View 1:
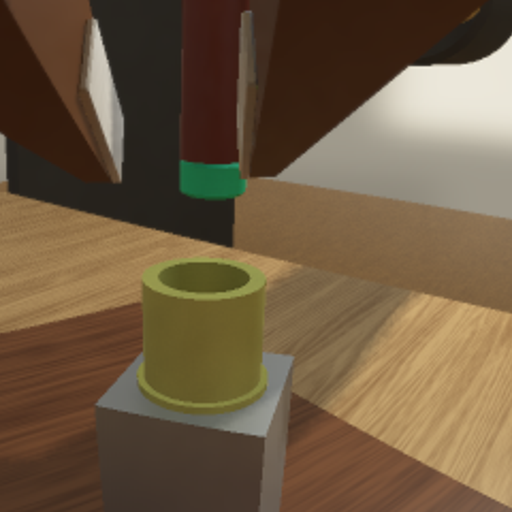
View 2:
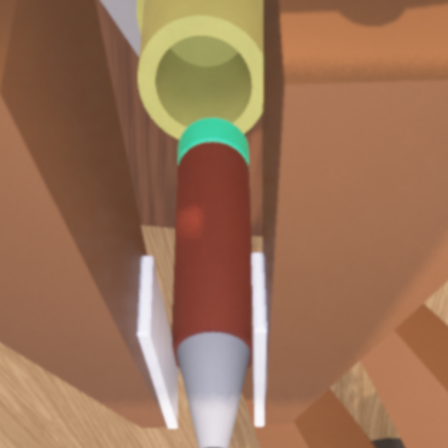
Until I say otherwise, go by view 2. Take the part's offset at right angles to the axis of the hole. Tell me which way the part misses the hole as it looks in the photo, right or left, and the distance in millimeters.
Right, 2.4 millimeters
